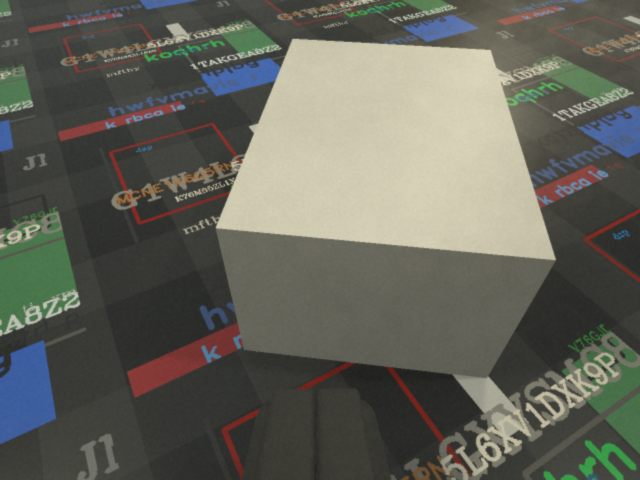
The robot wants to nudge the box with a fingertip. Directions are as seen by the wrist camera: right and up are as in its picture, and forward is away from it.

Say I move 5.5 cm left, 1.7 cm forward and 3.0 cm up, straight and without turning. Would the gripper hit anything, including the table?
No

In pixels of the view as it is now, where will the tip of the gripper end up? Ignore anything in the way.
(100, 293)

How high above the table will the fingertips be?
3.8 cm
